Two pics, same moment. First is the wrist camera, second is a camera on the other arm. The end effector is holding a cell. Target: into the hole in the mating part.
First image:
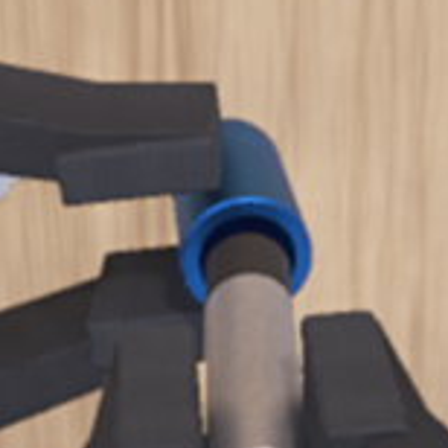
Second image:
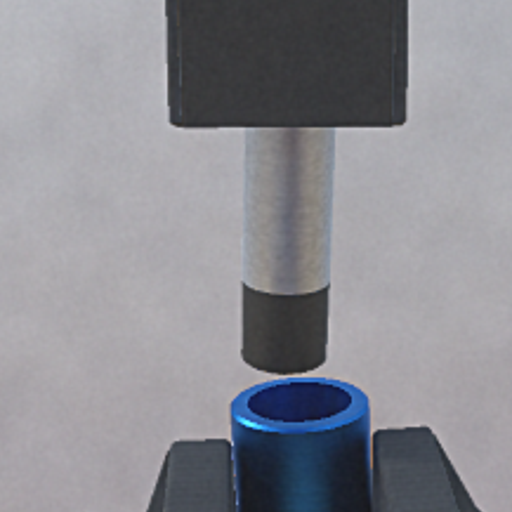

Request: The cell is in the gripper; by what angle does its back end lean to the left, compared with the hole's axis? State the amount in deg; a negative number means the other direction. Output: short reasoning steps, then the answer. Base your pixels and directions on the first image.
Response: Leading end at (247, 268)
30 mm back along its center line: (255, 409)
If it were straight, that would be at (277, 390)
The difference has a component of 26.0 px to the left
At about 9.49 px/mm, that's 26.0 / 9.49 = 2.7 mm
Its back end leans asin(2.7 / 30) = 5° that way, so its leading end points to the right
=> 5
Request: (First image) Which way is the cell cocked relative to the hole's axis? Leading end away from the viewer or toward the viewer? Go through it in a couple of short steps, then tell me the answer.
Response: If it were straight, the cell would be seen about 26° from end-on
It's seen about 30° from end-on
Its back end leans 30 - 26 = 4° away from the viewer, so its leading end points toward the viewer
=> Toward
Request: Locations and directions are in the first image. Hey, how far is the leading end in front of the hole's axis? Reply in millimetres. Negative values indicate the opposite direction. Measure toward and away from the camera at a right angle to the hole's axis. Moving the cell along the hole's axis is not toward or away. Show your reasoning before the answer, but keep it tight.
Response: The first image: leading end at (247, 268), hole at (247, 260)
The second image: leading end at (283, 358), hole at (299, 401)
Let g be the gap along the axis, d the offset away from the first image's camera, and s the offset to the right in the first image
s ≈ -0.3 mm
In the first image it looks 1.1 mm out along the axis: 0.43 g + 0.9 d = 1.1
In the second image it looks 5.4 mm out along the axis: 0.92 g + 0.05 d + 0.38 s = 5.4
Solving: g = 6.1 mm, d = -1.7 mm
=> 1.7
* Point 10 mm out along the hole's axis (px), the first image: (256, 293)
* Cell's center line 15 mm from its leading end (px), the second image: (287, 242)
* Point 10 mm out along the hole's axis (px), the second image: (296, 325)
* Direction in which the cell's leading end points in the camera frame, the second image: [-0.02, 0.95, 0.30]
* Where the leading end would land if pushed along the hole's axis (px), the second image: (286, 403)
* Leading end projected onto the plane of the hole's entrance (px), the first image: (242, 249)
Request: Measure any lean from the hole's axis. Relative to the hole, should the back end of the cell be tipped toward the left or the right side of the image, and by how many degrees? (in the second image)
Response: Toward the left side, 4 degrees
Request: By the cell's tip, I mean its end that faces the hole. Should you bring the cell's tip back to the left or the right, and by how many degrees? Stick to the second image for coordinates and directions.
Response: The right, 4°
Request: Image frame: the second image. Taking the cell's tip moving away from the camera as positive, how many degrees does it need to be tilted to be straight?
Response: -5°
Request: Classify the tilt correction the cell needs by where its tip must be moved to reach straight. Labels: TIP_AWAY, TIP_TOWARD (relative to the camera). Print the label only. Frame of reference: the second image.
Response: TIP_TOWARD
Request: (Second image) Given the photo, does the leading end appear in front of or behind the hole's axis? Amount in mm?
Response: In front, 0.5 mm
